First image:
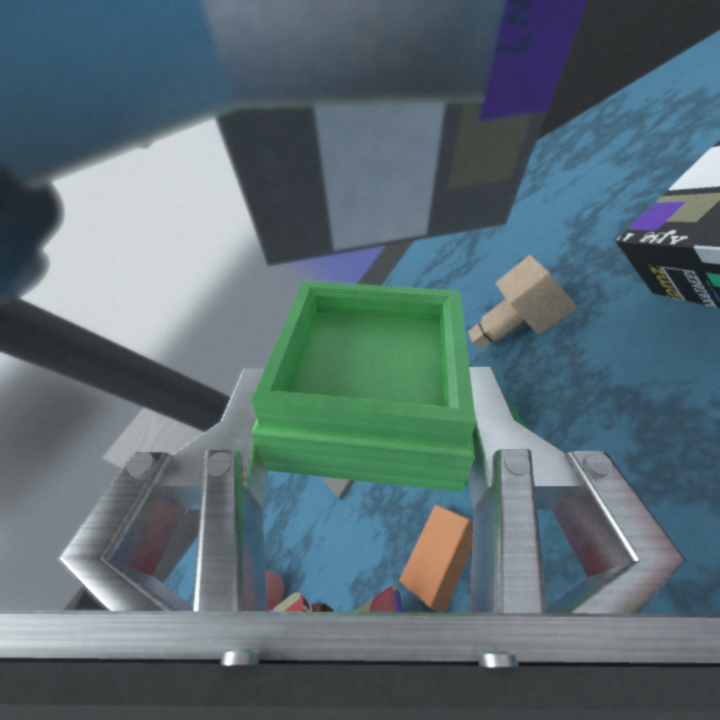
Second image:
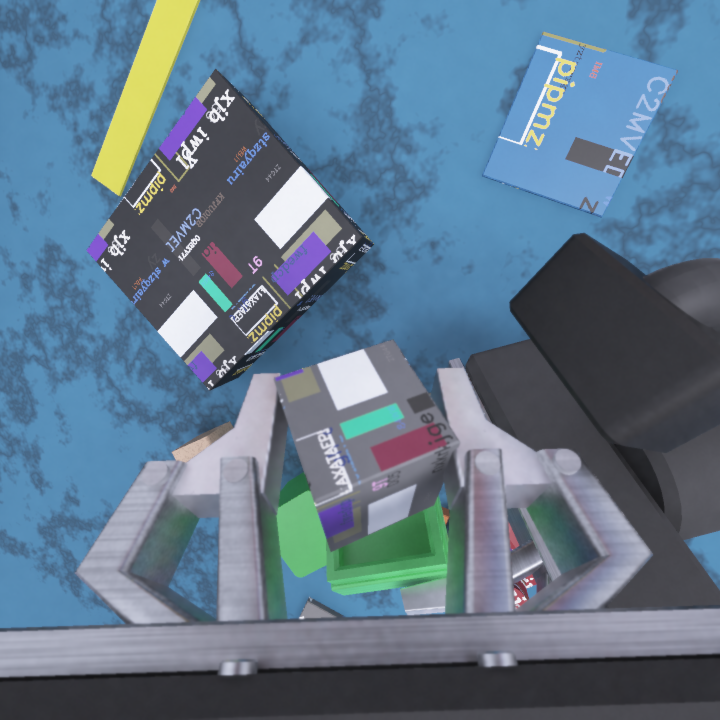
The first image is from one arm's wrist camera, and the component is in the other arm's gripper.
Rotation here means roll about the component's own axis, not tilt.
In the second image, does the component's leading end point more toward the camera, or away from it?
away

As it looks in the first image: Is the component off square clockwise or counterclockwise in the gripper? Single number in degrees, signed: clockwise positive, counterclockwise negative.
-21

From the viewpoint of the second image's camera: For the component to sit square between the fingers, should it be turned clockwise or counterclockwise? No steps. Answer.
clockwise

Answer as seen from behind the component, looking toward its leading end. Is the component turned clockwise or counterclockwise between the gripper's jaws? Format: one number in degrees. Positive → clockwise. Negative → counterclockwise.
-21
